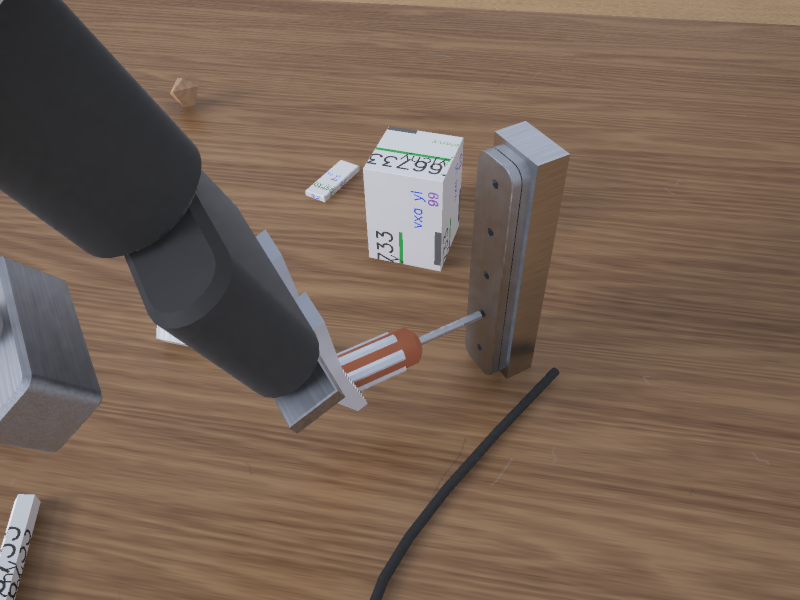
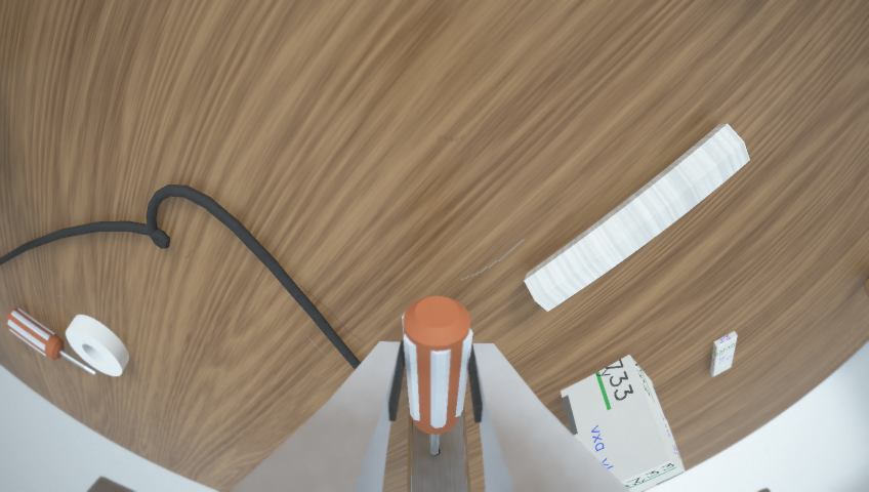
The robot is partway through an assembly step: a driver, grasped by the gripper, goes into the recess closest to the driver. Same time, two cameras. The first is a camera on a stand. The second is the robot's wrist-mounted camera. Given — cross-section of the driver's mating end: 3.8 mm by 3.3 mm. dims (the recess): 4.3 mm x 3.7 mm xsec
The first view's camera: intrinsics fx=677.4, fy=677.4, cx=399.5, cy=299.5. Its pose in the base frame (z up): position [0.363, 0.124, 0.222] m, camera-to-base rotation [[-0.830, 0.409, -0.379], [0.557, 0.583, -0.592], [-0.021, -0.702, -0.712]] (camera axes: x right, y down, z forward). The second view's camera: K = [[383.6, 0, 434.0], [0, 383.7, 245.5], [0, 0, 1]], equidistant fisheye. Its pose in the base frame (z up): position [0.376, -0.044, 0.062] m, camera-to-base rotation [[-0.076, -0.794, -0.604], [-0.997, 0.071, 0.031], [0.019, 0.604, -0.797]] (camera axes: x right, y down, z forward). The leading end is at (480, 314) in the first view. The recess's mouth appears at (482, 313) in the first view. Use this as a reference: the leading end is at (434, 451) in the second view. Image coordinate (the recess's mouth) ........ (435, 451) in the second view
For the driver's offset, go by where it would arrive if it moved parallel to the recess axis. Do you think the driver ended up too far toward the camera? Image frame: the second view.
Yes

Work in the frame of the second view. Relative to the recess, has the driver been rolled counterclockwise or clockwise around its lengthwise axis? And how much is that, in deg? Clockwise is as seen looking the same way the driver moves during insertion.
Unclear from this view: somewhere between 27° clockwise and 3° counterclockwise. A closer look or another angle would help.
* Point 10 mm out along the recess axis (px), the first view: (464, 321)
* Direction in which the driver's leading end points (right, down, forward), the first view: [0.87, -0.36, 0.33]
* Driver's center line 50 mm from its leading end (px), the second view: (435, 393)
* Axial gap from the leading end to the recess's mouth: 2 mm
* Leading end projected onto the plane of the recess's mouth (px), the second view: (434, 453)
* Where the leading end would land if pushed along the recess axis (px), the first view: (483, 313)
